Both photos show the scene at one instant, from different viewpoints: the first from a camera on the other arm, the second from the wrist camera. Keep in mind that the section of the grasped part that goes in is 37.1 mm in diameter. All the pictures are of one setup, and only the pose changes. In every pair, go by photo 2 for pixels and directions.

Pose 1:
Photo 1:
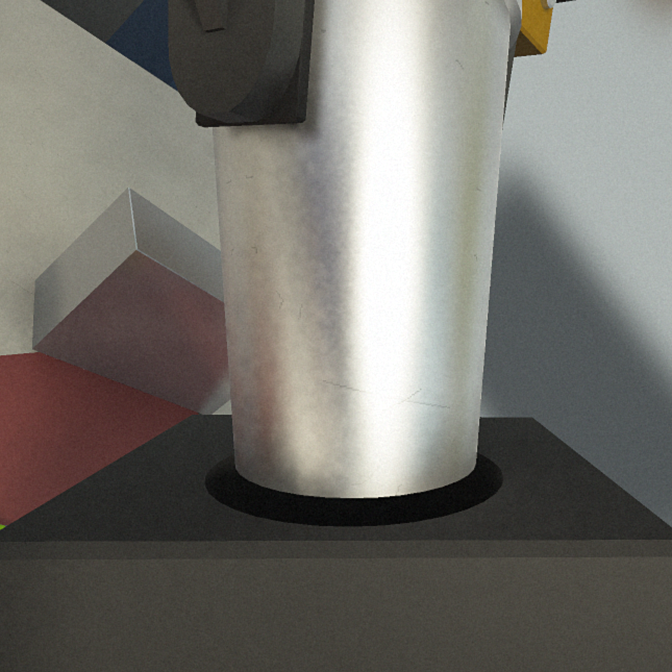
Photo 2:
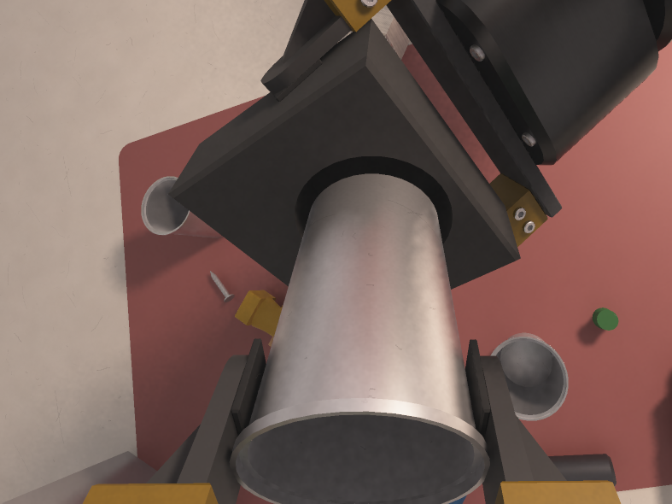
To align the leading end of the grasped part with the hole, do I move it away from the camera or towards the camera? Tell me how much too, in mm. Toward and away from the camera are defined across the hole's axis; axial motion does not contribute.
0.0 mm
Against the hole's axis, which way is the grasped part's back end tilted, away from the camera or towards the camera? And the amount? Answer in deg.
0.0°
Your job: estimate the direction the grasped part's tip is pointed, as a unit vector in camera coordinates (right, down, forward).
[-0.02, -0.62, 0.78]

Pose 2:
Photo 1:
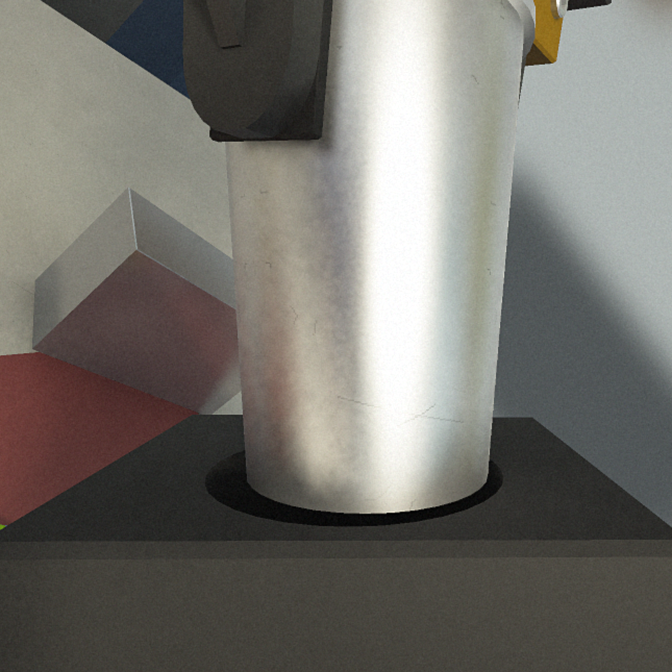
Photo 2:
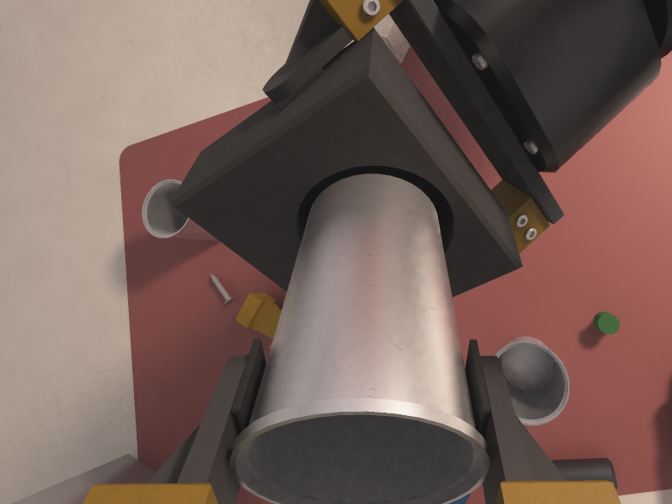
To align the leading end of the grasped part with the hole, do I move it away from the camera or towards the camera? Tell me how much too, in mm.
away, 1.7 mm
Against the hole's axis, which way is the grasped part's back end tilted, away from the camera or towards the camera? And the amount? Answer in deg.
0.0°
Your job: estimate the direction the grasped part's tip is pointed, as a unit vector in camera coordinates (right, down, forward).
[-0.02, -0.62, 0.78]
